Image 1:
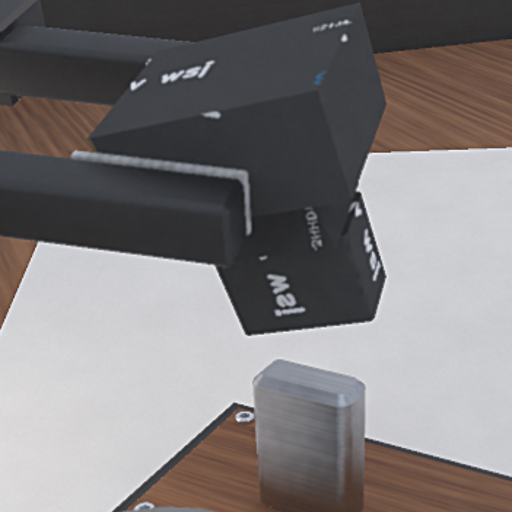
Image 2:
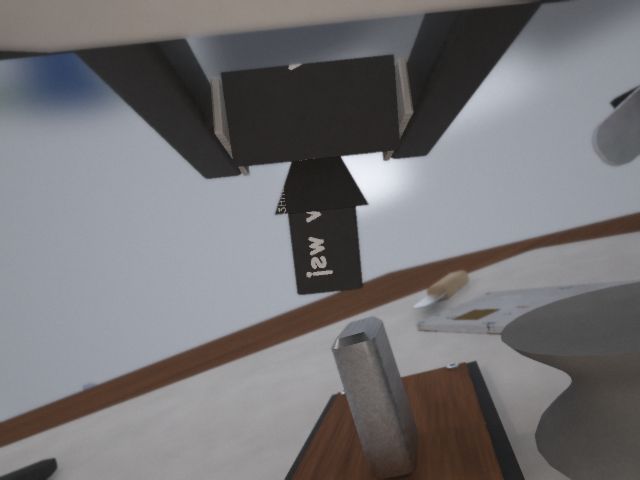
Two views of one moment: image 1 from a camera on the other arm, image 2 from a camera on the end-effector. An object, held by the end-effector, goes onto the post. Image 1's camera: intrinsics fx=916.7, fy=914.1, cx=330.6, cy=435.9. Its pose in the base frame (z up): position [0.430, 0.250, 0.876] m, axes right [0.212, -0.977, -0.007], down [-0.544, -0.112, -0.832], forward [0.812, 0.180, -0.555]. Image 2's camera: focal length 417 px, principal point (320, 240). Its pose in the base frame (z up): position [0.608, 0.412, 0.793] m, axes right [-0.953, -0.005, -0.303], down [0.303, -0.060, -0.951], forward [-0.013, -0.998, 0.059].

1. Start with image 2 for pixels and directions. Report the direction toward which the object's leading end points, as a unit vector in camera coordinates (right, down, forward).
[0.10, 0.98, 0.19]
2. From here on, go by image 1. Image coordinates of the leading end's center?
(316, 305)
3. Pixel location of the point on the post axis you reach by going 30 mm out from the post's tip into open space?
(305, 250)
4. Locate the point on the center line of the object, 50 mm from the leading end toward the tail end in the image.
(234, 86)
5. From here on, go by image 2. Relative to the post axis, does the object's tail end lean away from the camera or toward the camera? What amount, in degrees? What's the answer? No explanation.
toward, 14°
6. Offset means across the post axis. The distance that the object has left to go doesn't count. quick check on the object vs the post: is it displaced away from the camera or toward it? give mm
away from the camera, 1.1 mm
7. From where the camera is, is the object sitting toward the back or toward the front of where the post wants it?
back
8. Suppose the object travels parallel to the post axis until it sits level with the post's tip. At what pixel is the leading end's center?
(344, 329)
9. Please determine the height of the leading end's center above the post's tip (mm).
15.9 mm
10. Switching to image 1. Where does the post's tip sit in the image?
(308, 376)
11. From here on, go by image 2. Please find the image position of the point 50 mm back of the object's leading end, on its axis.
(309, 95)
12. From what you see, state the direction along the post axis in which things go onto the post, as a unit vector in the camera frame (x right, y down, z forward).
[0.30, 0.95, -0.06]
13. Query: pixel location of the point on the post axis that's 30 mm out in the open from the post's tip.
(324, 226)
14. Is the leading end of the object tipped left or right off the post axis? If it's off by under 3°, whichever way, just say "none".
left
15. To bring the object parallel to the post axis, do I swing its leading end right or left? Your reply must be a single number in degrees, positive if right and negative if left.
12
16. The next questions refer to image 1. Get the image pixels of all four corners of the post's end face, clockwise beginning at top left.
(258, 374), (276, 358), (359, 378), (342, 395)
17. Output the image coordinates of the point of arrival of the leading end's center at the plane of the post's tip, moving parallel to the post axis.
(317, 369)
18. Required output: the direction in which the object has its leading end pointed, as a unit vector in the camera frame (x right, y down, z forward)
[0.29, 0.71, 0.64]
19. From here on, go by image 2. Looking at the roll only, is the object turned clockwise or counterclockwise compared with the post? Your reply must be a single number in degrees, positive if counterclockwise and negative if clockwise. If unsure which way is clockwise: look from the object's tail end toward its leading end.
13
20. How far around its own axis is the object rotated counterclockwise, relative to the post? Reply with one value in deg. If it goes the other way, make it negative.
13
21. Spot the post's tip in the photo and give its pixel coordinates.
(356, 326)
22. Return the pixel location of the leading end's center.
(327, 276)
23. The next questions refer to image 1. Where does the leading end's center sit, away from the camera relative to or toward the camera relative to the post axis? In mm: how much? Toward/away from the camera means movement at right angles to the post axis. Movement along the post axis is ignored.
away, 3.0 mm
